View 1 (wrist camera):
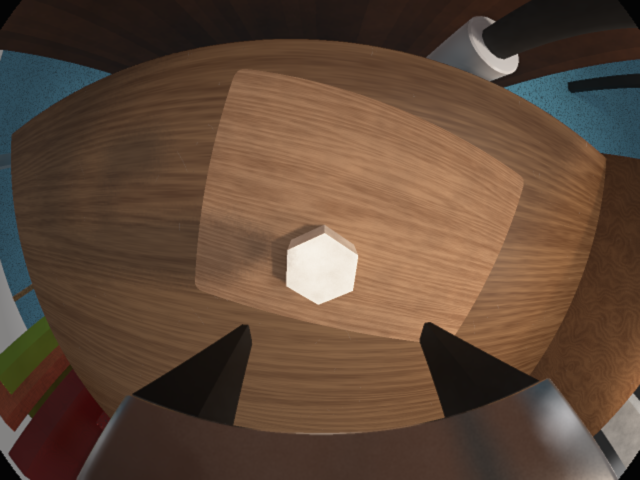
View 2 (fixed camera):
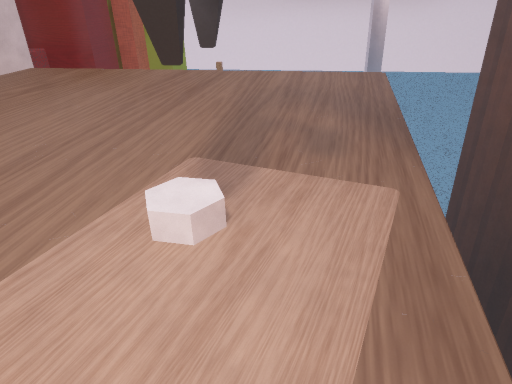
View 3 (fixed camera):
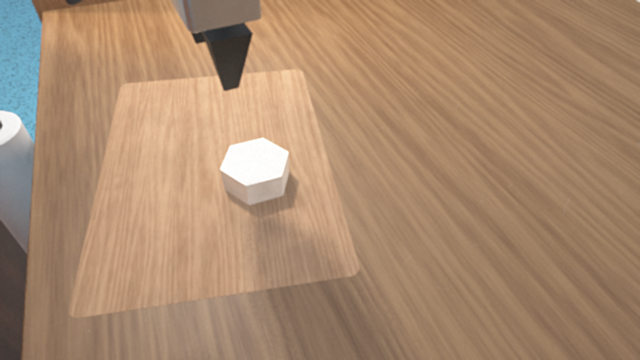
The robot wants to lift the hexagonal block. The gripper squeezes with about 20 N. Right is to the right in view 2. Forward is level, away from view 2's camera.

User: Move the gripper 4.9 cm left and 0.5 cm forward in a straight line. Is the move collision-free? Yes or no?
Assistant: Yes
